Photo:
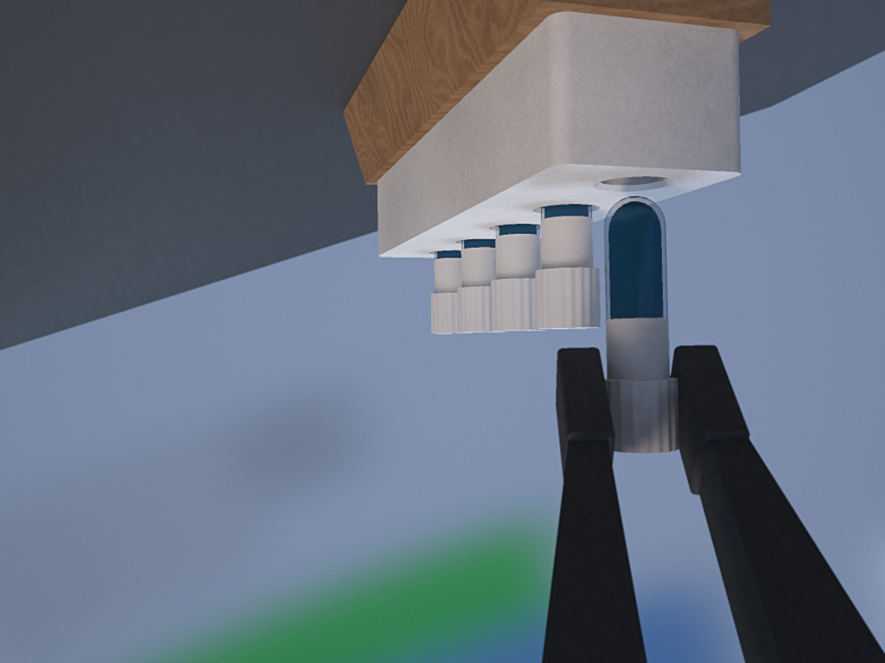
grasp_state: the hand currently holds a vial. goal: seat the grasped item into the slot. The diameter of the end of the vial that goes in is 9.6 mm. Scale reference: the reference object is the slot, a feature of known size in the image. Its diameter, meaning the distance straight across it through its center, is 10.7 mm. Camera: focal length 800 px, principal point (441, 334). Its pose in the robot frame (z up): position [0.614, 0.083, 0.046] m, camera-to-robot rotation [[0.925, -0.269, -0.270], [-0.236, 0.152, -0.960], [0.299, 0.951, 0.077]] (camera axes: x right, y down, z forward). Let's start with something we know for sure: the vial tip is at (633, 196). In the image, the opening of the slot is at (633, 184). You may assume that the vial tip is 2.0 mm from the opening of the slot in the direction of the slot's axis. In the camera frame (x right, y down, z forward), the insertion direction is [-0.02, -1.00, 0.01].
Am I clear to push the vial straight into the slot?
Yes. It's lined up and straight, so guide it straight in.

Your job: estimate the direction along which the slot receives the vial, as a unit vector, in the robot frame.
[0.25, -0.15, -0.96]
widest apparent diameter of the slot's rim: 69 px
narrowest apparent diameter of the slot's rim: 12 px
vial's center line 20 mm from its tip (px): (636, 323)
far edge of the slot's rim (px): (633, 190)
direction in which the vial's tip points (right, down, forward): [-0.02, -1.00, 0.01]
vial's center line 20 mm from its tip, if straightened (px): (636, 323)
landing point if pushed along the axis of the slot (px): (633, 184)
